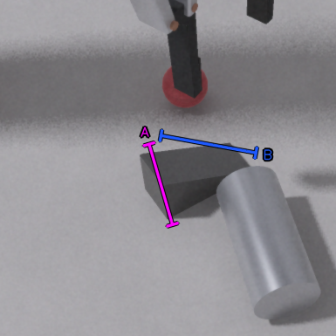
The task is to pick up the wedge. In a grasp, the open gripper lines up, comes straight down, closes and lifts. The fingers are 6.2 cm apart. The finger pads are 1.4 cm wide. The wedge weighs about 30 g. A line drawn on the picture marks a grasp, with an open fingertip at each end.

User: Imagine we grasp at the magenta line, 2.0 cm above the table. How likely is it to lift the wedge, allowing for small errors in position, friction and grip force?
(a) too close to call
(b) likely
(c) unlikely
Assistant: b
